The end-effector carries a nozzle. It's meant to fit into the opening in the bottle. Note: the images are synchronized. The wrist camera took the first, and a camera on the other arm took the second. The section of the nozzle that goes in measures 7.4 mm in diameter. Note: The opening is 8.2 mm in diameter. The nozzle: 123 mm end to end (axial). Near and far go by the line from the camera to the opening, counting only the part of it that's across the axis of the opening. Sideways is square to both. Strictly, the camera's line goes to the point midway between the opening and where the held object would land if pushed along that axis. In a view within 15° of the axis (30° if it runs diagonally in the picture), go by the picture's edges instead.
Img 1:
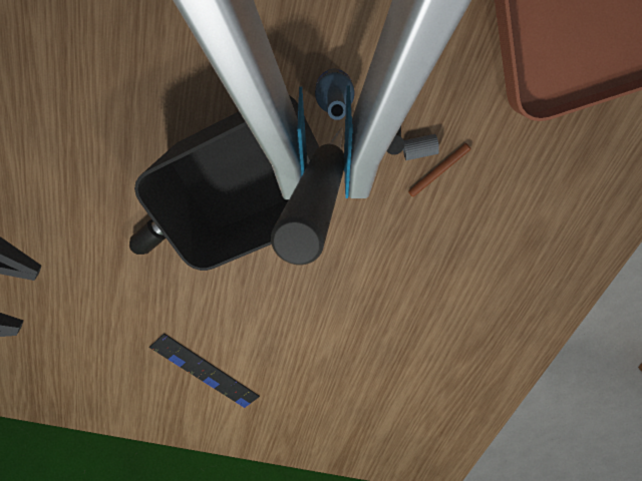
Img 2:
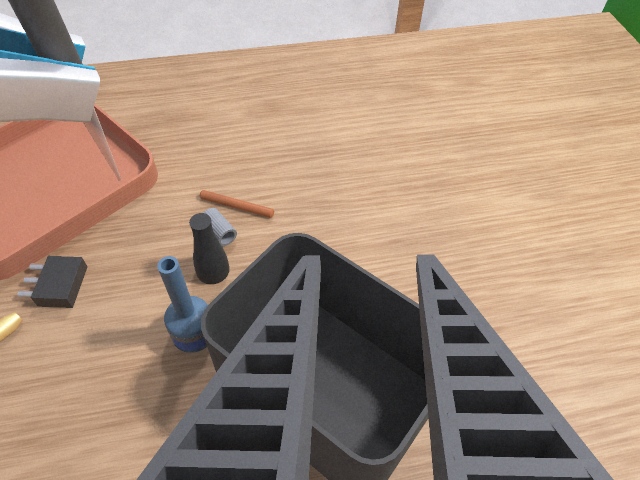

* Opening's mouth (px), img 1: [337, 110]
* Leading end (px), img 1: [341, 129]
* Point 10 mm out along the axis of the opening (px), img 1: [337, 113]
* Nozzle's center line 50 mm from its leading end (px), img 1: [330, 156]
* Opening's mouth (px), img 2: [167, 264]
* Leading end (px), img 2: [119, 179]
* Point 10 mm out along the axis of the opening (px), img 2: [164, 254]
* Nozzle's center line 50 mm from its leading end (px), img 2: [82, 104]
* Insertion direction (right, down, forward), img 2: [-0.02, 0.60, 0.80]
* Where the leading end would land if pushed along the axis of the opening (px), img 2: [156, 269]
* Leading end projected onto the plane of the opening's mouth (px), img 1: [337, 99]
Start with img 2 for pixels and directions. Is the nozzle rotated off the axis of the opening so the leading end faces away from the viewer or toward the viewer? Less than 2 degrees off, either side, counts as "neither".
Away
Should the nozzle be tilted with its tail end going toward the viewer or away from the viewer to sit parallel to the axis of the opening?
Away
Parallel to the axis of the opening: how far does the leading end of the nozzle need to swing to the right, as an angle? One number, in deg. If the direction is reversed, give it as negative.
-2.2
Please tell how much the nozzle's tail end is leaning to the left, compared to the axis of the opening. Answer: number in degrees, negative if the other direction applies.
2.2
